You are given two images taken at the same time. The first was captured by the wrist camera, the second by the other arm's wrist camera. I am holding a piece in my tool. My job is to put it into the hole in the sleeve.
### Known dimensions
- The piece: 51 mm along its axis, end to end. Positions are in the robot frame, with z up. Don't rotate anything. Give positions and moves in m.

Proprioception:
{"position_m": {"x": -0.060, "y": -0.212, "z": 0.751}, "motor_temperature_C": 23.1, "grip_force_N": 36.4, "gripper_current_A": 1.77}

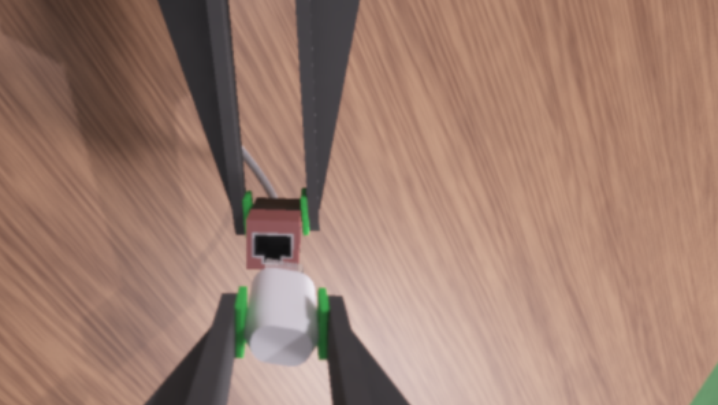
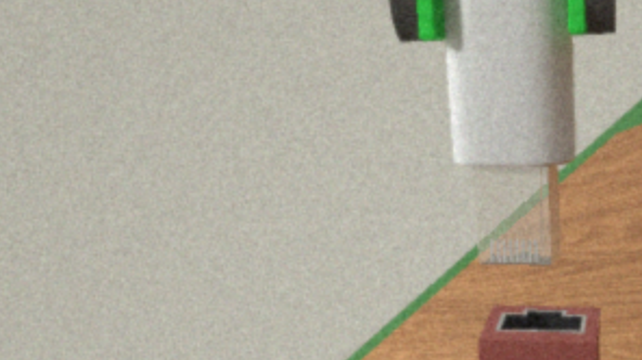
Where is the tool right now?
{"x": -0.060, "y": -0.212, "z": 0.751}
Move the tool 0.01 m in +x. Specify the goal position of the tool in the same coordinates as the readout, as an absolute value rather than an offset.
{"x": -0.050, "y": -0.212, "z": 0.751}
